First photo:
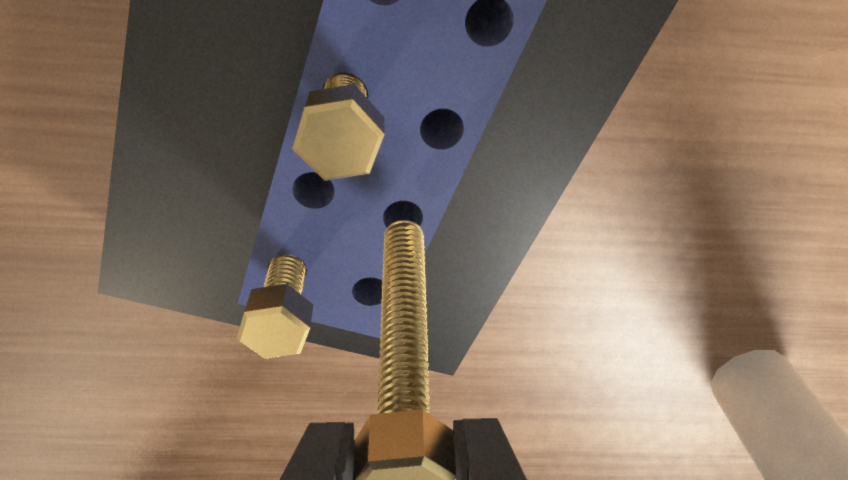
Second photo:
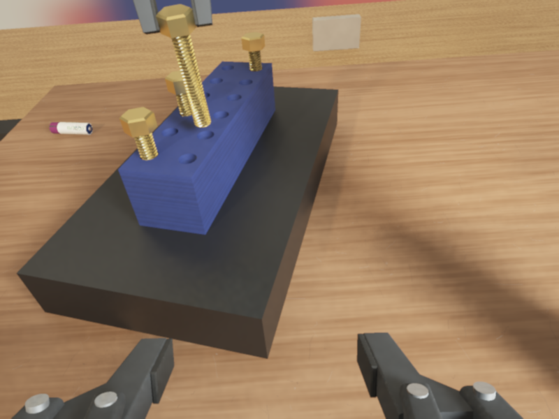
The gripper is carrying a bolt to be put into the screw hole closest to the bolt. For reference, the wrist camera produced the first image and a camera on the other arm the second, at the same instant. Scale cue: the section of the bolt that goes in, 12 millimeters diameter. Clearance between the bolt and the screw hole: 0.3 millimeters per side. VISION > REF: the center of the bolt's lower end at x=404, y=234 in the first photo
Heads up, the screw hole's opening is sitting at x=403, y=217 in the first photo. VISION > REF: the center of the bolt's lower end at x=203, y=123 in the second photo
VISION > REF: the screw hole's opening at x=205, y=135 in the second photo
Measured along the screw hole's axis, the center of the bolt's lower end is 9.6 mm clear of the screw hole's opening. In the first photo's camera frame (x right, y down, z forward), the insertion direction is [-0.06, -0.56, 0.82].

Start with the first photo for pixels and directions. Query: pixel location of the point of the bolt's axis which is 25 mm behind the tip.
x=403, y=294

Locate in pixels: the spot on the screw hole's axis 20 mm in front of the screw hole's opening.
x=405, y=255

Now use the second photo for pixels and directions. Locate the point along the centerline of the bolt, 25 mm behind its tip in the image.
x=195, y=92

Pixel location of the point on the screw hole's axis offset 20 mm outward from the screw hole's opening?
x=200, y=109

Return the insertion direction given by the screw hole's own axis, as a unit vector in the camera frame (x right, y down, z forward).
[0.06, 0.76, 0.65]

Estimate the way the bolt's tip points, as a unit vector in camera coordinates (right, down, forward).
[0.08, 0.68, 0.73]

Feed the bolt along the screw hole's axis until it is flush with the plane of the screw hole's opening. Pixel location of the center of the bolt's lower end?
x=205, y=134

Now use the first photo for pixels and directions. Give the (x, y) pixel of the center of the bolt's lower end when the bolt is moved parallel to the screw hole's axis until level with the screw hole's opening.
x=403, y=217

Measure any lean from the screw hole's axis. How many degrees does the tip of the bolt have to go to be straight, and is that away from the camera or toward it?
7°, away from the camera

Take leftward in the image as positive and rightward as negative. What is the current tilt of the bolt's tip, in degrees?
-2°

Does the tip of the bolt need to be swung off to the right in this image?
No.
